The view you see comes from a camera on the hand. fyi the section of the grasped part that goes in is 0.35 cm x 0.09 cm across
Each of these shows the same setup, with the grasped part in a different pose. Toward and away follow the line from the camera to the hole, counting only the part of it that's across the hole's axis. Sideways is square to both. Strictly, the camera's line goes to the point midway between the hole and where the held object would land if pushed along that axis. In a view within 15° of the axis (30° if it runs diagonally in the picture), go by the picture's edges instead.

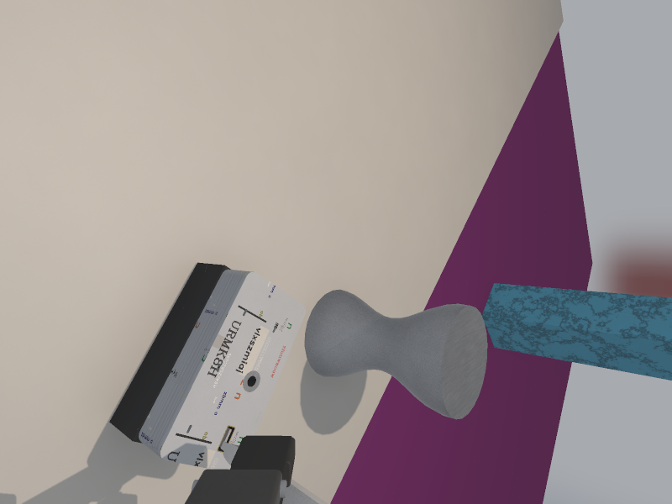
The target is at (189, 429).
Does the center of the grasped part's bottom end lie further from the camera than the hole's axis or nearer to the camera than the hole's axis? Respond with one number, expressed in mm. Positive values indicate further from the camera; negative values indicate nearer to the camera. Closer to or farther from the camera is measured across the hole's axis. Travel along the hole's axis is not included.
9

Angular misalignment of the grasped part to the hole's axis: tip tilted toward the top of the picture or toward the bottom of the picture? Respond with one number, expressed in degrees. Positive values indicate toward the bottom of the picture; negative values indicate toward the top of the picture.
-2.6
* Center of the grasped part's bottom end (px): (222, 444)

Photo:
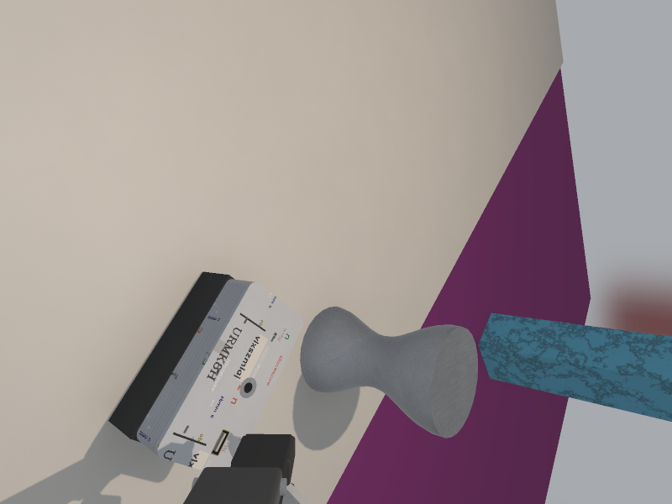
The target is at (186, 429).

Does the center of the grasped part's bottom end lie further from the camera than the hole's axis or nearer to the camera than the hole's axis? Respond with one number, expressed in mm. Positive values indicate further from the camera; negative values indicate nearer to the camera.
5

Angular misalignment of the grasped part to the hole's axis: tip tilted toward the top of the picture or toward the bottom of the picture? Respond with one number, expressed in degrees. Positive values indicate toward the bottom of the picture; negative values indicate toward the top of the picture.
-10.5
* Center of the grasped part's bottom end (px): (229, 435)

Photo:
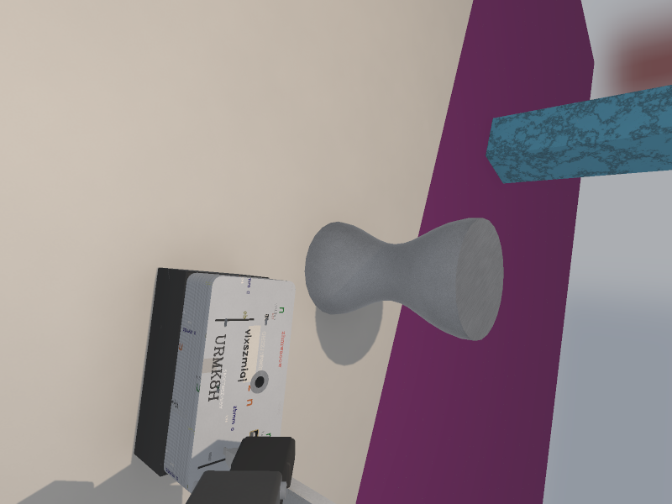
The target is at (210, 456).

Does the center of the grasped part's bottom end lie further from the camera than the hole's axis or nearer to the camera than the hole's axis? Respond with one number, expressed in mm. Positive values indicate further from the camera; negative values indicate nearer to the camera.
5

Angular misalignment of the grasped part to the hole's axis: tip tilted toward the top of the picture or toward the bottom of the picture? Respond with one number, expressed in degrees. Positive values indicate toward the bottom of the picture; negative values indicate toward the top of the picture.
-0.2
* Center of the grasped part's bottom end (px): (224, 450)

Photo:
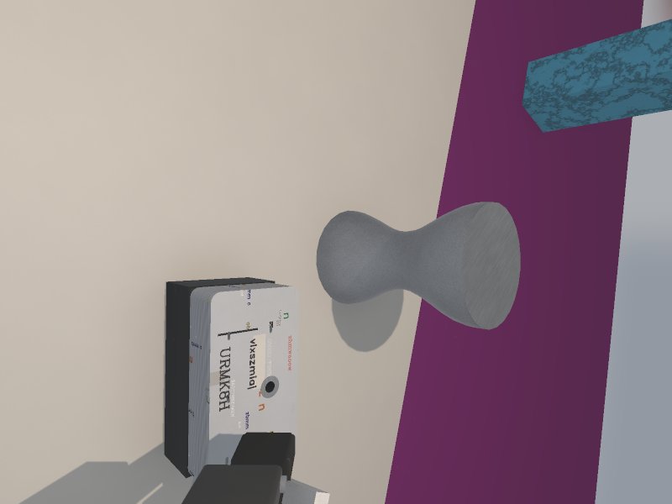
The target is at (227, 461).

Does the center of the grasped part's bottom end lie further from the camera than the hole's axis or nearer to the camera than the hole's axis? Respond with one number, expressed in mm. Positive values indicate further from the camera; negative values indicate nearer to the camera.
-1

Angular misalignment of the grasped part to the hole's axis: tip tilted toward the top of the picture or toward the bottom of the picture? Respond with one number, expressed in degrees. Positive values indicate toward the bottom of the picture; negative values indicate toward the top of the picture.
7.5
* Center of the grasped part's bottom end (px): (229, 465)

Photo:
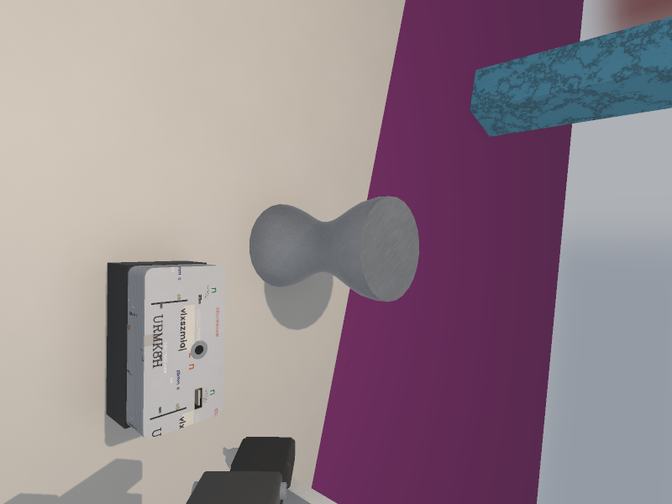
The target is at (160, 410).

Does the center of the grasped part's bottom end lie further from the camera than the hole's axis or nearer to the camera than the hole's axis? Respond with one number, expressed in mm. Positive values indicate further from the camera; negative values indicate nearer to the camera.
0

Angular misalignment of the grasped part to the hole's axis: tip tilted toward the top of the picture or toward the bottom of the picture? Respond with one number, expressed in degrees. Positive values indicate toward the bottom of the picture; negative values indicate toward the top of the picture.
0.0
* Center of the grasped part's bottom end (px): (223, 450)

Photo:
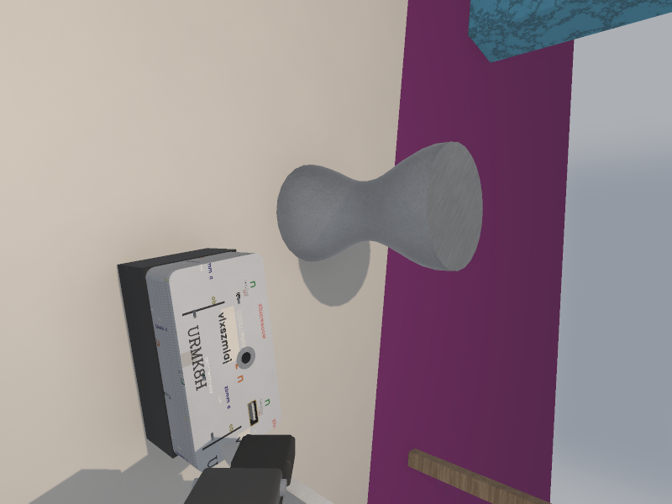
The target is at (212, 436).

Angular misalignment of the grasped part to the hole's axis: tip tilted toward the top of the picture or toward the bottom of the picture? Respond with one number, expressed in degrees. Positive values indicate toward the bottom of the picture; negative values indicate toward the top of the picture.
-1.7
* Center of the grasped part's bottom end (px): (220, 444)

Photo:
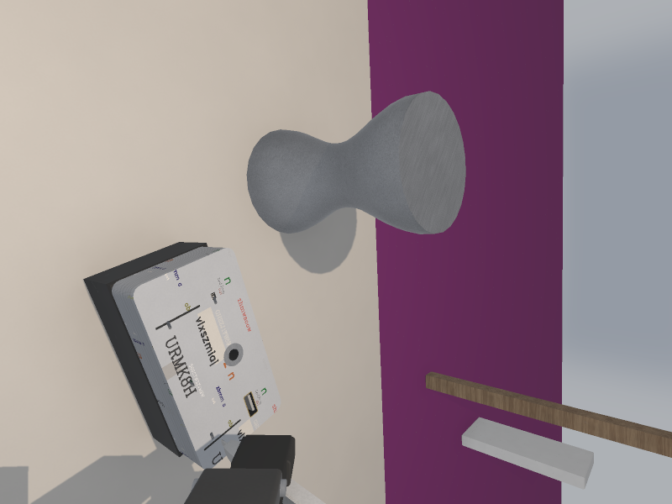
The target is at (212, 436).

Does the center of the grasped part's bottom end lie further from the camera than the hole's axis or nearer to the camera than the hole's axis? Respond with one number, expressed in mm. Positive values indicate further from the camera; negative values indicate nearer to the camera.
0

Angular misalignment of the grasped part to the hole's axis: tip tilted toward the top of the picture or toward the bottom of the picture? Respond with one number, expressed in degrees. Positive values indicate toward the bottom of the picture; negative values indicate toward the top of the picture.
-3.8
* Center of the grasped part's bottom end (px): (222, 442)
